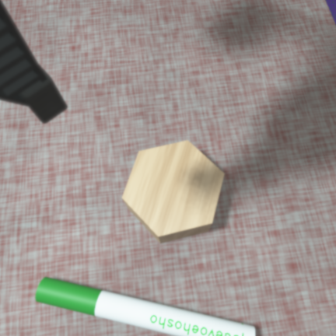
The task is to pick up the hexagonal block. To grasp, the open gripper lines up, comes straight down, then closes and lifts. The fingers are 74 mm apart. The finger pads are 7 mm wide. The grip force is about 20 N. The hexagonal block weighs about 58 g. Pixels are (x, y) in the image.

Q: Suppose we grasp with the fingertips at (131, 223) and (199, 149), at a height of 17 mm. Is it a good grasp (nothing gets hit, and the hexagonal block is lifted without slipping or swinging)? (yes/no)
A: yes
